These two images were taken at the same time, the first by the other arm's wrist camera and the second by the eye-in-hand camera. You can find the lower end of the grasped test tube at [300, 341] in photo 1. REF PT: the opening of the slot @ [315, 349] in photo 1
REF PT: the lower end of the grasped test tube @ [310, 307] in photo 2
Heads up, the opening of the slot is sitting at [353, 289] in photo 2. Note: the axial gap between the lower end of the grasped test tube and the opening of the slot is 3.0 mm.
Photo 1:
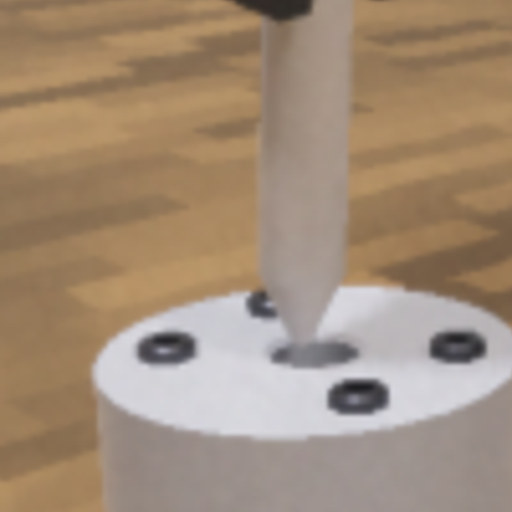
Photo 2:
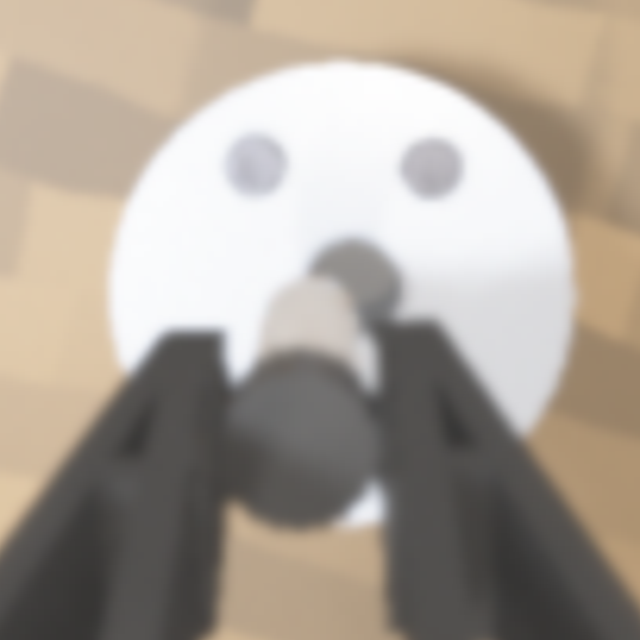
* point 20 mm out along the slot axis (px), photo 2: [349, 314]
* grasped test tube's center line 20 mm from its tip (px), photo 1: [303, 181]
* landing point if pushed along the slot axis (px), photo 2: [311, 303]
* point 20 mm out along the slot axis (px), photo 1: [310, 193]
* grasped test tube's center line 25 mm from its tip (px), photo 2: [306, 354]
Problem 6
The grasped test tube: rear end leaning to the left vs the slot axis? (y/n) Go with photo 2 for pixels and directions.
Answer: no
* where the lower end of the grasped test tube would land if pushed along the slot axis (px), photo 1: [301, 364]
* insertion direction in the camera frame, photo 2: [0.06, -0.11, 0.99]
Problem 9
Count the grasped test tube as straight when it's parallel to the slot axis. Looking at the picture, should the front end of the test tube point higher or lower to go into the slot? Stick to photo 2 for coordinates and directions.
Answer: lower
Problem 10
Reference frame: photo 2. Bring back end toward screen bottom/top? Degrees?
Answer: Toward screen top, 2°
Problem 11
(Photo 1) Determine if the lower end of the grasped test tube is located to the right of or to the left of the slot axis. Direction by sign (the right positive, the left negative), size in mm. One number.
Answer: -2
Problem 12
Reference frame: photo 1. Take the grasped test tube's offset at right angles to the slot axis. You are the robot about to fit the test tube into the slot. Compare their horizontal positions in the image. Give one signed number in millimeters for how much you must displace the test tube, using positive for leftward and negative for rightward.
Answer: -2 mm
